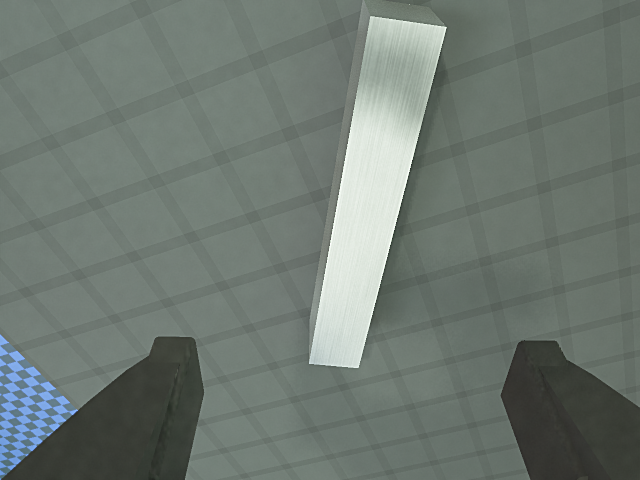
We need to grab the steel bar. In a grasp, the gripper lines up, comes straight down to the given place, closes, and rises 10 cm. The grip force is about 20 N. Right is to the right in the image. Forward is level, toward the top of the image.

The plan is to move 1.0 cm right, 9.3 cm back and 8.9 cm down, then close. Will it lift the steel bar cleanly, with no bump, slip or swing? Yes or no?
No
